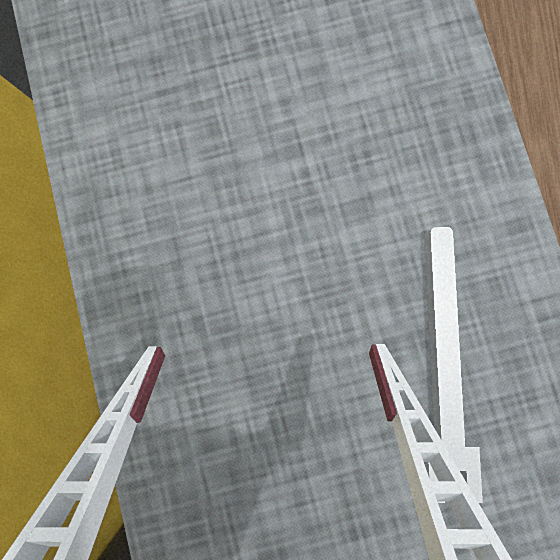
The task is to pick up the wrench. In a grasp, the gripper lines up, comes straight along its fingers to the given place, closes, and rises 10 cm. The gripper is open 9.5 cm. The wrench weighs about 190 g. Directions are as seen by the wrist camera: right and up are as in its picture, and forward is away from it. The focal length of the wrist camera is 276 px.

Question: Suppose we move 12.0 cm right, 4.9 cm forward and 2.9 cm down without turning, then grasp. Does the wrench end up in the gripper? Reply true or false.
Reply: true
